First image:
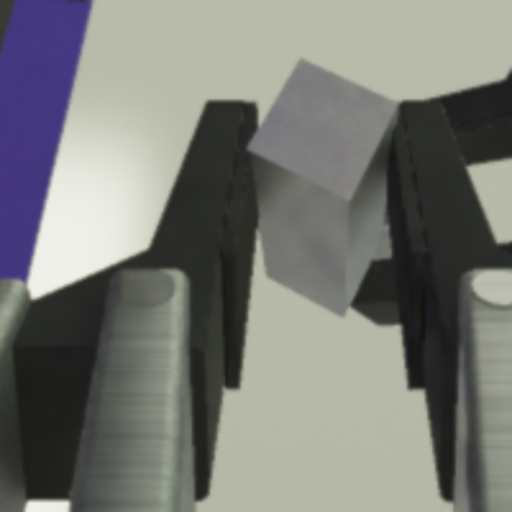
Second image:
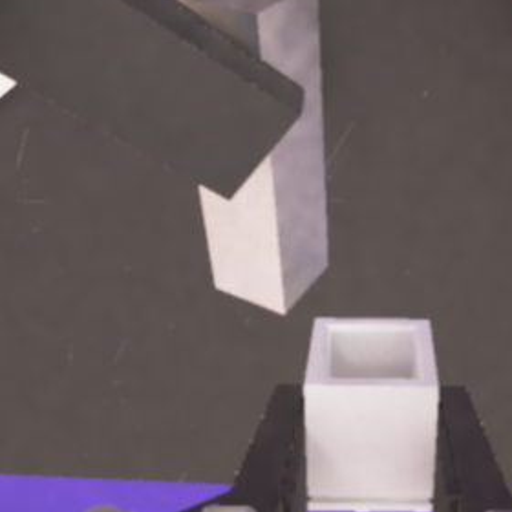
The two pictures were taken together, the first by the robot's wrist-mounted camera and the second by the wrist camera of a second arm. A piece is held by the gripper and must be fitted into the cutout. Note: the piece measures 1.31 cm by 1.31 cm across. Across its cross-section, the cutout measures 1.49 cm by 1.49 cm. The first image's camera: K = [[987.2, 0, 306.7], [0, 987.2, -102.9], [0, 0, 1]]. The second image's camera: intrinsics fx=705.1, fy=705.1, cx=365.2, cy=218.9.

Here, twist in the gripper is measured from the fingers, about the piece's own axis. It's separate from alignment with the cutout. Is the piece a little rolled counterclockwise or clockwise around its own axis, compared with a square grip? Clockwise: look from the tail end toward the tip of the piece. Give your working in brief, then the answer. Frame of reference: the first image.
Across its tip, its midline runs from (286, 238) to (362, 278)
Square in the fingers, that would run from (281, 257) to (366, 258)
So it's rolled about 27° clockwise
Answer: Clockwise
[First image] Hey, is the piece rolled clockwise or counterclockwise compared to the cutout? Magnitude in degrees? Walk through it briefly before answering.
Across its tip, its midline runs from (286, 238) to (362, 278)
Matched to the cutout, that would run from (281, 257) to (366, 258)
So it's rolled about 27° clockwise
Answer: 27 degrees clockwise
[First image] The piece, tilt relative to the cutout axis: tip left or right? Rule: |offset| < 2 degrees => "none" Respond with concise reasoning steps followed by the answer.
Tip at (324, 257)
30 mm back along its center line: (324, 182)
If it were straight, that would be at (264, 185)
The difference has a component of 57.3 px right
At about 7.49 px/mm, that's 57.3 / 7.49 = 7.7 mm
Its tail end leans asin(7.7 / 30) = 15° that way, so its tip points left
Answer: Left
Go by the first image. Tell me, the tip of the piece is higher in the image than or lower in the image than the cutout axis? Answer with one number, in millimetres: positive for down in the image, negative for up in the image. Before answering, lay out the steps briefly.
Tip at (324, 257), cutout at (357, 182)
Gap along the axis ≈ 11.9 mm
Pushed straight in, it lands at (342, 281)
Its miss has a component of 97.0 px down in the image
Scale that way ≈ 5.99 px/mm
Offset = 97.0 / 5.99 = 16.2 mm
Answer: 16.2
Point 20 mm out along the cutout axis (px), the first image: (327, 134)
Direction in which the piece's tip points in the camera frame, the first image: [0.01, 0.61, 0.79]
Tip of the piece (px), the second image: (273, 276)
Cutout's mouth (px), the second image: (371, 349)
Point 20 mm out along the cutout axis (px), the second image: (372, 238)
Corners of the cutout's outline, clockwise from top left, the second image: (329, 326), (414, 327), (419, 376), (323, 375)
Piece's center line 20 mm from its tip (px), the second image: (262, 172)
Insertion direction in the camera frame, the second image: [-0.01, 0.93, 0.37]
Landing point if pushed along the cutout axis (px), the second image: (275, 339)
